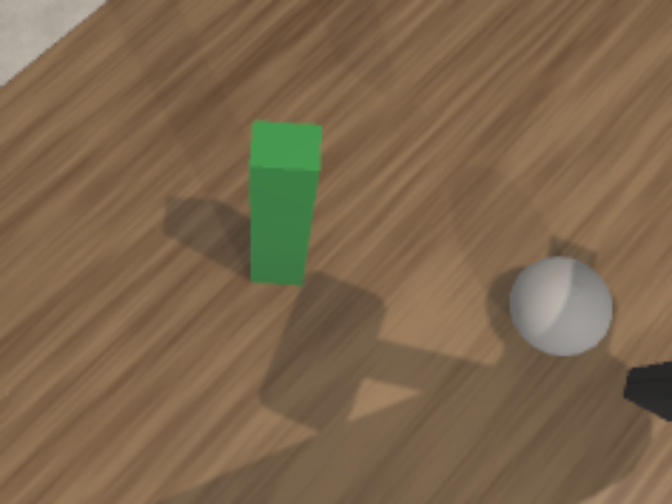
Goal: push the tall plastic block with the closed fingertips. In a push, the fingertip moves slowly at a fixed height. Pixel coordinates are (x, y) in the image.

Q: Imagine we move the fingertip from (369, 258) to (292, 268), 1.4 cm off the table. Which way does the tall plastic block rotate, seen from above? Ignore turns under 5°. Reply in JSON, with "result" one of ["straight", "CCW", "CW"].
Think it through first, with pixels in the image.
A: In the image, it goes mostly left.
The center of mass is at (281, 215). Projected to the push's height, it's at (278, 255).
The push's line passes below the center of mass.
Pushing left, below the center of mass, turns it clockwise.
Answer: {"result": "CW"}
